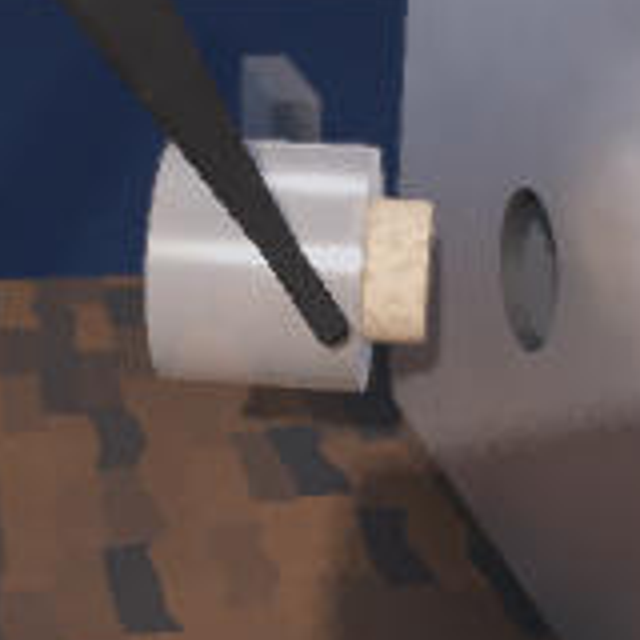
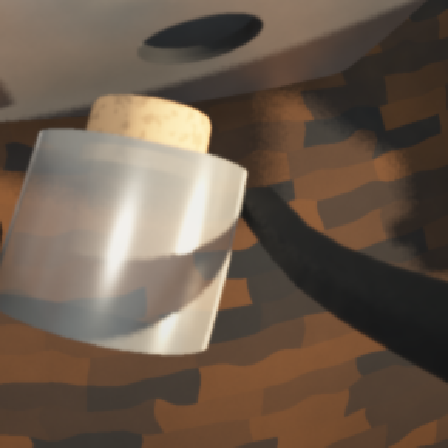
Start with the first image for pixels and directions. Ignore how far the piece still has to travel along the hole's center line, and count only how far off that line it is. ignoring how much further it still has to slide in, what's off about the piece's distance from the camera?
it's too far
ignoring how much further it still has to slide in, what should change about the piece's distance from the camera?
make it closer
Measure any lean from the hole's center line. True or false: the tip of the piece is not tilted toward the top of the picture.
True
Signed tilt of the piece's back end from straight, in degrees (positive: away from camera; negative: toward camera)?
+19.3°
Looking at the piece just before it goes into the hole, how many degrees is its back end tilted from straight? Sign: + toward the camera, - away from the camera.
-19.3°
